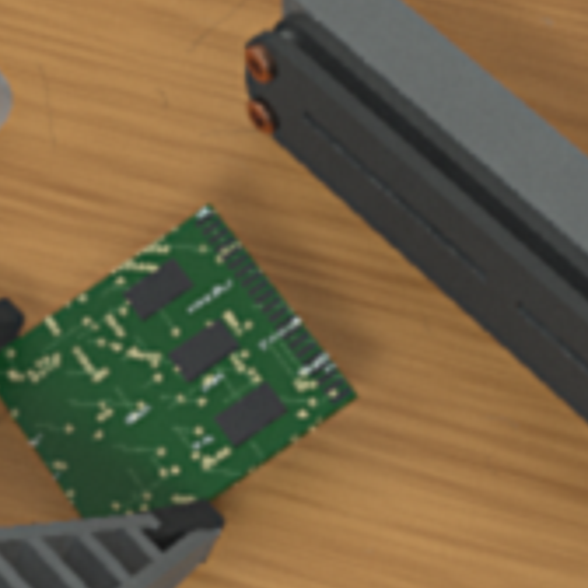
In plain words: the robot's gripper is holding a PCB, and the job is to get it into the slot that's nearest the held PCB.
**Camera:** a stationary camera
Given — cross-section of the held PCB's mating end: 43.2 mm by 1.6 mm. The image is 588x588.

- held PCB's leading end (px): [283, 297]
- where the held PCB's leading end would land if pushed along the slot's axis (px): [412, 211]
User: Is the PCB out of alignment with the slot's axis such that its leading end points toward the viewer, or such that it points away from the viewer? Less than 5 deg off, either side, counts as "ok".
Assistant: toward
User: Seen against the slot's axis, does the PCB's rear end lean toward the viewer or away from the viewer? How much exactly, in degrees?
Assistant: away, 18 deg
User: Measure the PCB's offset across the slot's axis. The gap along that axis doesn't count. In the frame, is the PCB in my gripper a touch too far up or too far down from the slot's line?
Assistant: down
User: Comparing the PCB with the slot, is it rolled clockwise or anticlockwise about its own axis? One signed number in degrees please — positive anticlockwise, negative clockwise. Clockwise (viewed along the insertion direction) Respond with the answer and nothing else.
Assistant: 0
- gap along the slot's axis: 26.7 mm
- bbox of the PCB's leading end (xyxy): [210, 204, 358, 396]
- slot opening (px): [392, 193]
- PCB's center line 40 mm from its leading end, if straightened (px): [80, 433]
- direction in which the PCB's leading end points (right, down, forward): [0.82, -0.57, 0.02]
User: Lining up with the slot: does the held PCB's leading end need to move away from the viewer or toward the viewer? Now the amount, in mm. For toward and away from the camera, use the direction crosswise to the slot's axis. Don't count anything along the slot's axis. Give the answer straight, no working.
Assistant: away, 2.6 mm
